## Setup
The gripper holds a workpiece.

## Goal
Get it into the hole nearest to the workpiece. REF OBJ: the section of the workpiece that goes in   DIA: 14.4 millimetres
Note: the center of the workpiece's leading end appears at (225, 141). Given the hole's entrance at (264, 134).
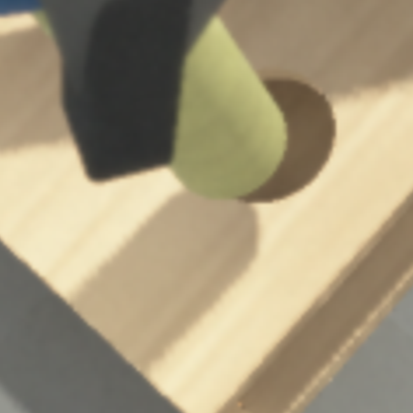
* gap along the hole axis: 14 mm
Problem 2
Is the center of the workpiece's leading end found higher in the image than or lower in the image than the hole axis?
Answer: lower
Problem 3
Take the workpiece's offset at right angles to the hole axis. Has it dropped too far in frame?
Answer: Yes
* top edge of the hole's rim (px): (260, 69)
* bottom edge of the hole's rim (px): (268, 202)
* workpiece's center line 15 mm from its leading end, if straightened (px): (187, 91)
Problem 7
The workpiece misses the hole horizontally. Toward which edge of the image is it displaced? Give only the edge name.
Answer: left
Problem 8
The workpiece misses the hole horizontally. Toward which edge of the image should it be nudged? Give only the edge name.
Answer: right
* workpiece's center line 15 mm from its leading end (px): (187, 91)
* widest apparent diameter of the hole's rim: 145 px
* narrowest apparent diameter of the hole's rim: 129 px
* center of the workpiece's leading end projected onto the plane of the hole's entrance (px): (257, 182)
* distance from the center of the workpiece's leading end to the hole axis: 6 mm
